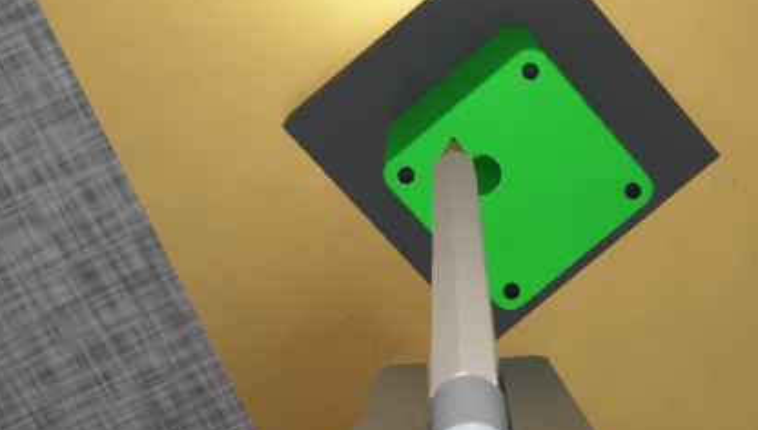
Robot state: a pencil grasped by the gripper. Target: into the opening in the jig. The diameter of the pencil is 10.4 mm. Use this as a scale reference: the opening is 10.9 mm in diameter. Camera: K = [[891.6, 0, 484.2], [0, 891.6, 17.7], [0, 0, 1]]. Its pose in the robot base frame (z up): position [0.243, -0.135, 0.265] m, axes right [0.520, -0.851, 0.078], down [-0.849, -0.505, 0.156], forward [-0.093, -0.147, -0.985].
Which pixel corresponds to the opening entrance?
(480, 174)
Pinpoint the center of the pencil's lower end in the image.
(453, 139)
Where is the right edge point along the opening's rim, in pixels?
(501, 170)
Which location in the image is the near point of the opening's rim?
(476, 154)
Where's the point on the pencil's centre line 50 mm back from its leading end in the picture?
(457, 224)
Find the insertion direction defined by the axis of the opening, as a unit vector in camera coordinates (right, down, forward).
[-0.08, -0.16, 0.98]
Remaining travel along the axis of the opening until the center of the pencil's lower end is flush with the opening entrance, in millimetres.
1 mm
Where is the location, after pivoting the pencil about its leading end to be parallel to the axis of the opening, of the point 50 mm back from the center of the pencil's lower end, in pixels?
(464, 213)
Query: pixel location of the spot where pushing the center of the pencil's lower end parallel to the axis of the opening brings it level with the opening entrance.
(453, 137)
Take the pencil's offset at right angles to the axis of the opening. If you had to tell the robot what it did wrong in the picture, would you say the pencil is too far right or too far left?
I'd say it's too far left.
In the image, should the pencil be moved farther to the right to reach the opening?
Yes
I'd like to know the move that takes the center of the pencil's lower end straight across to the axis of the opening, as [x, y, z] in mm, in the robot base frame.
[-5.0, -11.0, 0.0]
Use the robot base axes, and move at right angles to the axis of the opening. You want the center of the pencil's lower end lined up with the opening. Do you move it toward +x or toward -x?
-x
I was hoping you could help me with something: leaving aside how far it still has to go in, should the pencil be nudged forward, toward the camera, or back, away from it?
back
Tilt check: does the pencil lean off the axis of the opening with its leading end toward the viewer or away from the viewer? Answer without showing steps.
toward
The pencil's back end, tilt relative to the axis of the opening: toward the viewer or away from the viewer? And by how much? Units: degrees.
away, 2°
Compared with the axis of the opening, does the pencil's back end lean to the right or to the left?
left
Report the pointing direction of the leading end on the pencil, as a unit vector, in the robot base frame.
[0.05, 0.00, -1.00]
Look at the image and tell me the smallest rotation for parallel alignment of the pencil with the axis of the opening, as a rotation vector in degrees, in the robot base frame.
[0, 3, 0]
